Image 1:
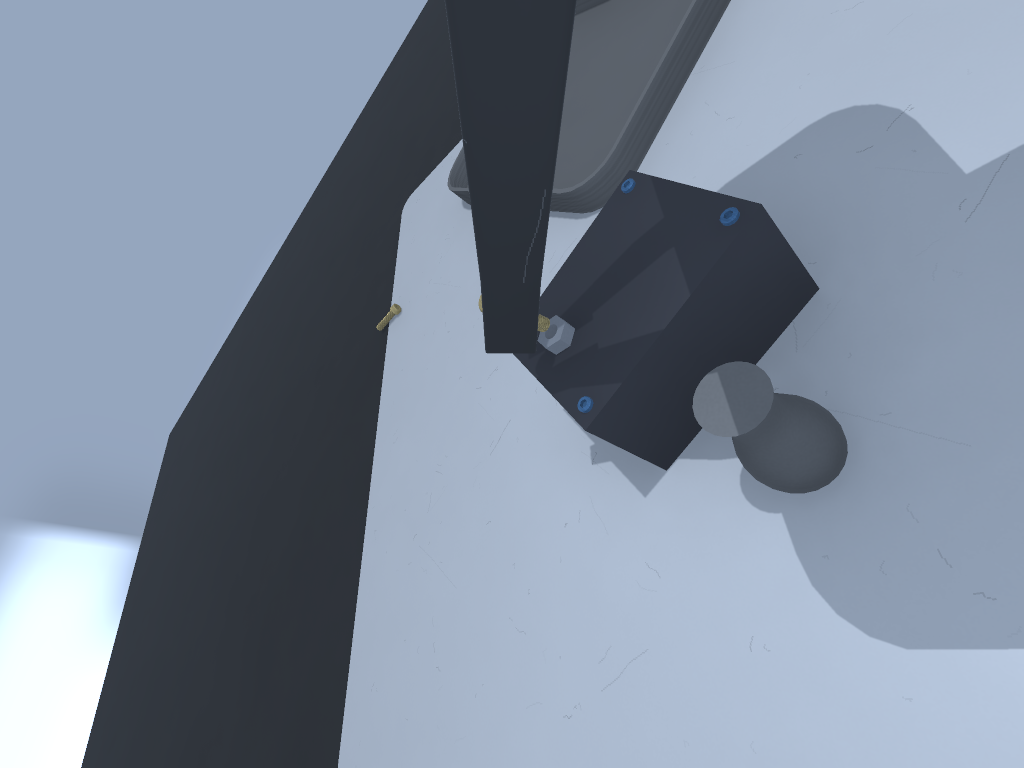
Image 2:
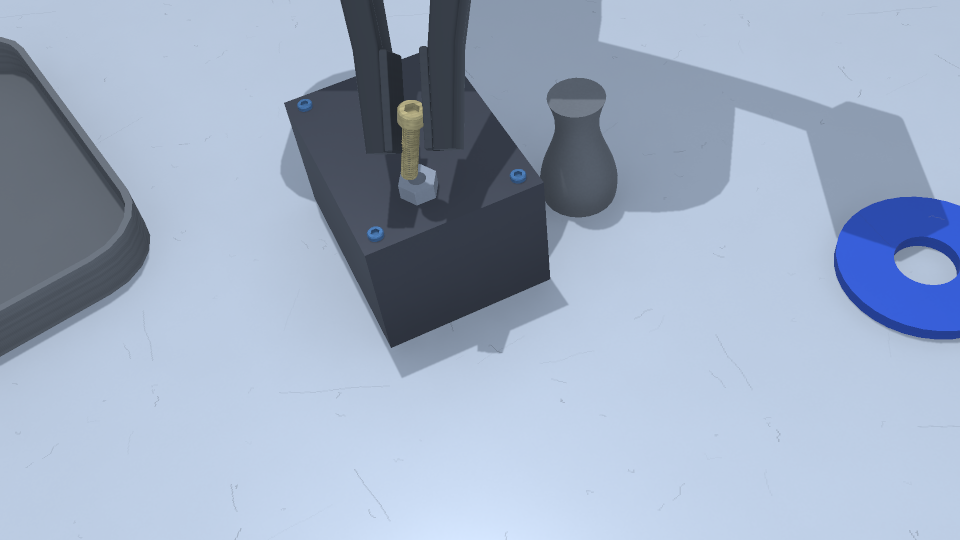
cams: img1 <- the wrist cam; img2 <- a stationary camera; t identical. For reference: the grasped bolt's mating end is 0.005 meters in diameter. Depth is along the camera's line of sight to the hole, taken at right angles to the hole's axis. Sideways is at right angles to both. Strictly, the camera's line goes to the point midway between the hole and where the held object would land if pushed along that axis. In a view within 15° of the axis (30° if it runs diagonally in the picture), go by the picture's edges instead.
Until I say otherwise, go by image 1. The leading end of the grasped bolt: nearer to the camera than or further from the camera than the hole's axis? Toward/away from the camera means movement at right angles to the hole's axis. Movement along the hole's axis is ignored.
further
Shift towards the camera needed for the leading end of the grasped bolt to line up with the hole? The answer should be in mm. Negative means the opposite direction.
2
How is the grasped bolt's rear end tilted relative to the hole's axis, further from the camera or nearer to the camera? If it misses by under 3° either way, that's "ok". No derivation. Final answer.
nearer
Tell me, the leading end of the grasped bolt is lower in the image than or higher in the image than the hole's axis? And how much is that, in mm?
higher, 1 mm
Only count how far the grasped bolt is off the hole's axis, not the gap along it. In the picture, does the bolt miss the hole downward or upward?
It misses upward in the picture.
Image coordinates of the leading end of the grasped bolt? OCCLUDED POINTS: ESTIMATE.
x=544, y=324
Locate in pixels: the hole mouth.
x=551, y=331
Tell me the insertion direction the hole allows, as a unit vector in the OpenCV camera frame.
[0.71, 0.36, 0.61]
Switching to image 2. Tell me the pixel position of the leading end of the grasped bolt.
x=409, y=174
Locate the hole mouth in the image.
x=417, y=178
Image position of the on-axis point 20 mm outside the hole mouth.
x=406, y=126
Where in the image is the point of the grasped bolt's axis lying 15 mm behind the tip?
x=410, y=136
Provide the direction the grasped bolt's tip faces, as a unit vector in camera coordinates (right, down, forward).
[-0.08, 0.61, 0.79]
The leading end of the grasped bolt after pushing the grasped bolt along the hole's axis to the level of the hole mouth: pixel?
x=410, y=179
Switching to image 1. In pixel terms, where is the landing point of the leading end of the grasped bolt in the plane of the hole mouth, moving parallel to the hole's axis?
x=549, y=328
